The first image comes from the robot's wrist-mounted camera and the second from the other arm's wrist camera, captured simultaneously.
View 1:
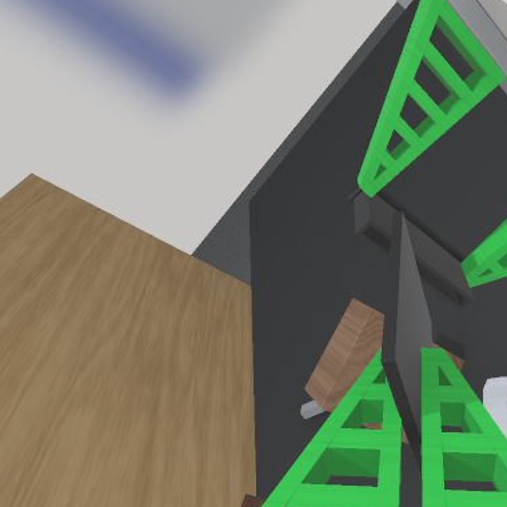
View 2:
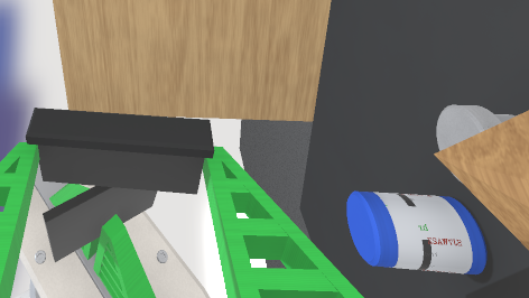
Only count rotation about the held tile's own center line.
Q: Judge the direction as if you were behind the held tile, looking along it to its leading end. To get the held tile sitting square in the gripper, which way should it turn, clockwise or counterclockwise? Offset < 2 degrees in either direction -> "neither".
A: clockwise
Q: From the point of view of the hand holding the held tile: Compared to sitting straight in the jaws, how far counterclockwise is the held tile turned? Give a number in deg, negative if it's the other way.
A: 12
